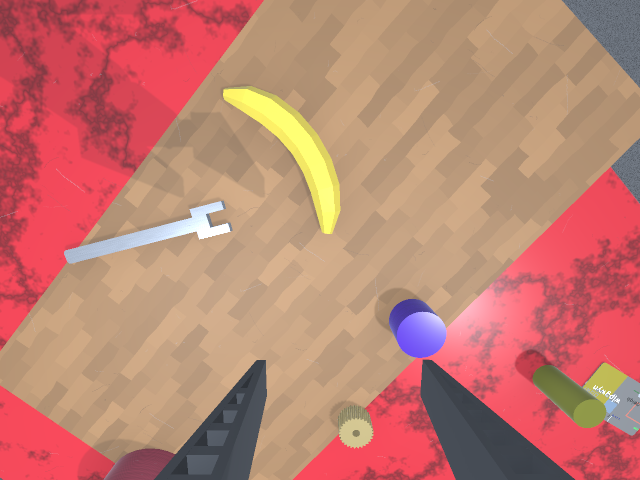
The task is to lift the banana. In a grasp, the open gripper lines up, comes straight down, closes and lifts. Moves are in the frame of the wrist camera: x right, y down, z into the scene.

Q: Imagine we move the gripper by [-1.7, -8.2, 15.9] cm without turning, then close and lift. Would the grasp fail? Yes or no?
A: No

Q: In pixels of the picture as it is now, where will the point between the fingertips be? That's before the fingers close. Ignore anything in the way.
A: [312, 212]

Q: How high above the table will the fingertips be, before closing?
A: 0.8 cm

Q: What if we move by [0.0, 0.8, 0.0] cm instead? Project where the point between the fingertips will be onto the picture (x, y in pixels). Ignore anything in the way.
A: [343, 396]

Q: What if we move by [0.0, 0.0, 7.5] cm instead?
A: [334, 325]
